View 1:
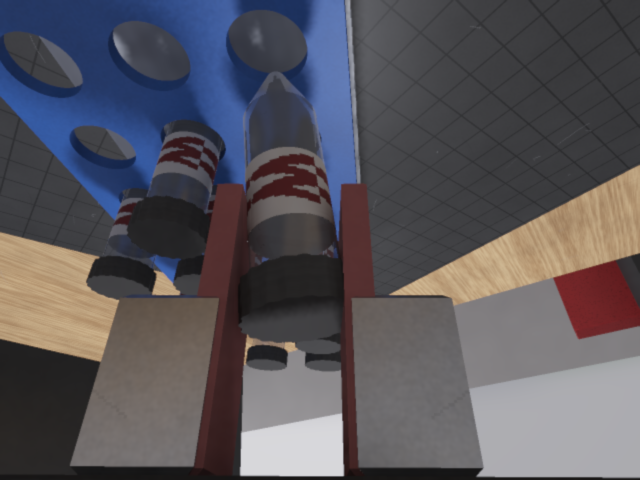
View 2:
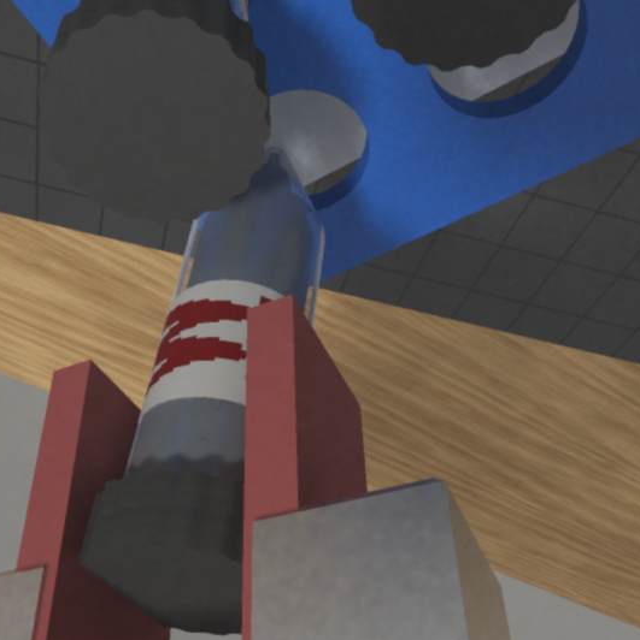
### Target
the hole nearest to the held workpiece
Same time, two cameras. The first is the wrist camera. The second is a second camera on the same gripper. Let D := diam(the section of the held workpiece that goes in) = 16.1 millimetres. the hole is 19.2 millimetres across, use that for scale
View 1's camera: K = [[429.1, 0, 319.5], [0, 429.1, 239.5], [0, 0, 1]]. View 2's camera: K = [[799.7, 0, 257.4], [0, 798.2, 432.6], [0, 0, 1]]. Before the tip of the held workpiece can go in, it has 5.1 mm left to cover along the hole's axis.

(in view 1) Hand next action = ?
Swing the held workpiece's rear end 9° left and 2° to the far side, pivoting on its tip. Shift the held workpiece 3.1 mm left and 3.4 mm to the near side. Then slide it straight in.
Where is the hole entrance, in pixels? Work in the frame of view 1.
x=266, y=49
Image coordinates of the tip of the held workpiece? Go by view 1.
x=275, y=78
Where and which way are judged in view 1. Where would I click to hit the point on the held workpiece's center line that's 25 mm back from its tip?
x=283, y=157
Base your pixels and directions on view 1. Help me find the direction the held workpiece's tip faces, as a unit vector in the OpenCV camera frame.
[-0.12, -0.84, 0.52]
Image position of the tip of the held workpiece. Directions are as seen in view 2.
x=274, y=159
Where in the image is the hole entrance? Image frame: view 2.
x=299, y=155
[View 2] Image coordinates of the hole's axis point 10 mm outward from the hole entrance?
x=302, y=200
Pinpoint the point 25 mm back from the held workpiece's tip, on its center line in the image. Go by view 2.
x=245, y=299
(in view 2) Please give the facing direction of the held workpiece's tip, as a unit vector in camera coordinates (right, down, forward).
[0.14, -0.82, 0.55]
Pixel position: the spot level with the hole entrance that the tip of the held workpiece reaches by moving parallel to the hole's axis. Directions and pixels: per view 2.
x=273, y=137
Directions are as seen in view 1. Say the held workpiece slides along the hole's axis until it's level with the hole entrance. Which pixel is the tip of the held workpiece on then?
x=277, y=64
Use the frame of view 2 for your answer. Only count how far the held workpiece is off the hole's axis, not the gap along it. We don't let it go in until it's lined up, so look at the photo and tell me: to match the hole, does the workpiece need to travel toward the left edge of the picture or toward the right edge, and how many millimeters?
Toward the right edge, 3.4 mm
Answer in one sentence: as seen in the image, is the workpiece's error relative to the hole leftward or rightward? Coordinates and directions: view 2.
Its error is leftward.
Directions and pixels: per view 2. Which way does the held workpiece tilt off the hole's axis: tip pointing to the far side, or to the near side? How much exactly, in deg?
4° to the near side
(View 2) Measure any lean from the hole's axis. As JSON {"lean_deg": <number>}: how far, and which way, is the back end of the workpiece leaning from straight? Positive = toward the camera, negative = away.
{"lean_deg": -4}
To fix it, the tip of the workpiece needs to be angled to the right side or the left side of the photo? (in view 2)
It needs to be angled to the left side.
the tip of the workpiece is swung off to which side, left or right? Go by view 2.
right
